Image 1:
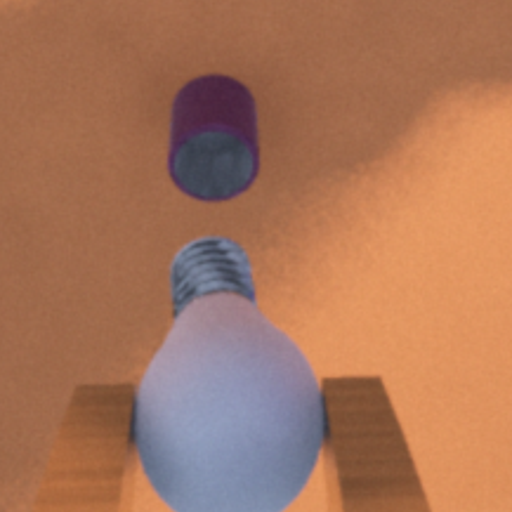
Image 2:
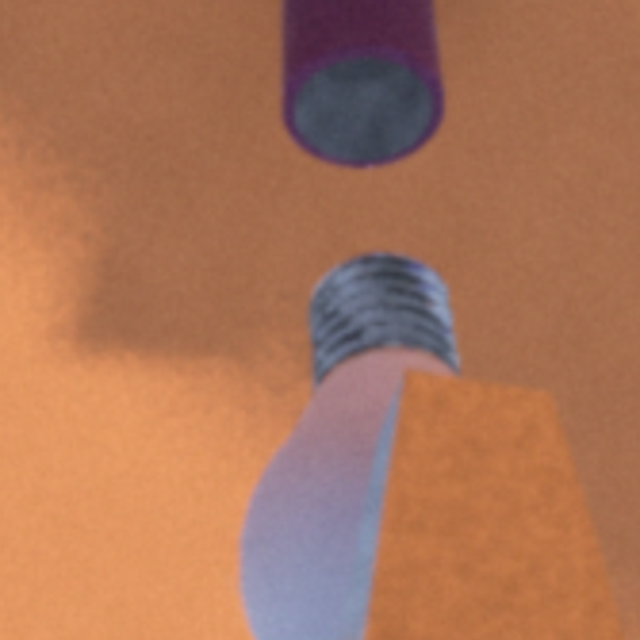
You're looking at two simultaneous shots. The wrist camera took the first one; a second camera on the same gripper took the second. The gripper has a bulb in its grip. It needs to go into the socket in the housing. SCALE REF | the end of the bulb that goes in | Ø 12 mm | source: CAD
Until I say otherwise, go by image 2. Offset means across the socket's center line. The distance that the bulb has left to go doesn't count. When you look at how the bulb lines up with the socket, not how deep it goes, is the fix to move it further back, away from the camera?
No

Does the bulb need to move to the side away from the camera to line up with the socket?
No

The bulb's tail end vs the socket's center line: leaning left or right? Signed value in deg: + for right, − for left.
2

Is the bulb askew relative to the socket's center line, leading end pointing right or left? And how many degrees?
Left, 2°

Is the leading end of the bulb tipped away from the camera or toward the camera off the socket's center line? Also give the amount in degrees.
Away, 6°

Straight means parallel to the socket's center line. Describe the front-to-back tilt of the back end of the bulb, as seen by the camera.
Leaning toward the camera
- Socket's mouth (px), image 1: [213, 165]
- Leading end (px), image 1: [209, 265]
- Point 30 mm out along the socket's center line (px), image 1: [212, 296]
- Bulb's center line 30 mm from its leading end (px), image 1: [233, 445]
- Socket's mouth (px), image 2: [363, 110]
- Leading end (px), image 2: [378, 300]
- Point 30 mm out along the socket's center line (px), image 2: [377, 358]
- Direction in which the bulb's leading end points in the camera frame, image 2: [-0.08, -0.53, 0.85]
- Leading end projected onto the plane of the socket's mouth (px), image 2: [367, 115]
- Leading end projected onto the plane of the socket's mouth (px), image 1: [210, 167]
